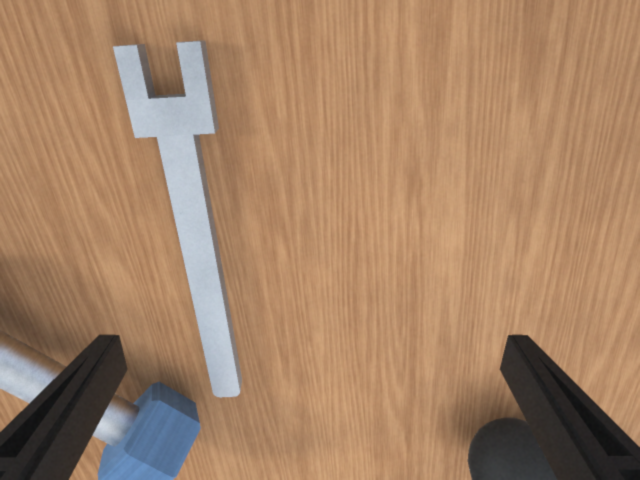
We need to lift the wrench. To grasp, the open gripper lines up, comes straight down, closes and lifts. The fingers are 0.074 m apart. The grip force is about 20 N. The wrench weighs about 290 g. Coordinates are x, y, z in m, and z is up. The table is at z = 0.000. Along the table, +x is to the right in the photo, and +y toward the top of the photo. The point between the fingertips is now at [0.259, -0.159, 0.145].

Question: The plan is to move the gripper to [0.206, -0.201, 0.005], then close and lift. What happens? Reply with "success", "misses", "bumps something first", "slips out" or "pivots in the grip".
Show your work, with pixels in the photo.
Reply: Open fingertips: [140, 235] and [284, 235]
Their height above the table: 0.005 m
Way in: clear.
The fingers overlap it by 0.005 m from their tips.
Width at the pads: 0.016 m
Once gripped, the pads press on it head-on.
Weight: about 290 g
Center of mass: [197, 234], 0.001 m horizontally from the middle of where it's gripped
The pads can hold that.
Answer: success
